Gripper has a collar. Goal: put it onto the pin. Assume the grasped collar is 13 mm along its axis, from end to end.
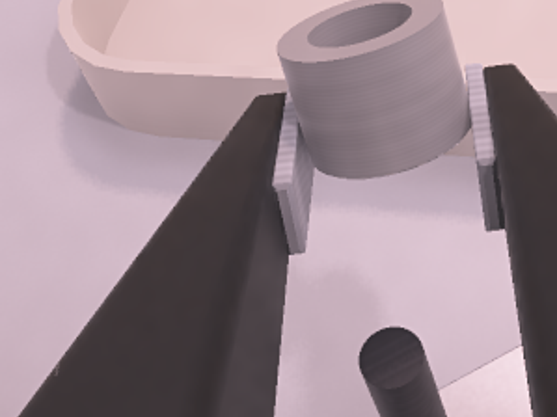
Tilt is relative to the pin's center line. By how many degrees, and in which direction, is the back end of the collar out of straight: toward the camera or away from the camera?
26°, away from the camera
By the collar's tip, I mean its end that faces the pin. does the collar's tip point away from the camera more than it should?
no
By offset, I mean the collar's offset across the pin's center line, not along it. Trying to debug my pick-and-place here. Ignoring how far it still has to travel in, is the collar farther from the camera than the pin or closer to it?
Farther
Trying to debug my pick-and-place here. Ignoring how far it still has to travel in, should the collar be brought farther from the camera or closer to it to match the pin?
Closer
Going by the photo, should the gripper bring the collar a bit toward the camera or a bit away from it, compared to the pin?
A bit toward the camera, 18 mm.
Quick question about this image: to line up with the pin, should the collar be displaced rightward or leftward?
It should be displaced leftward.
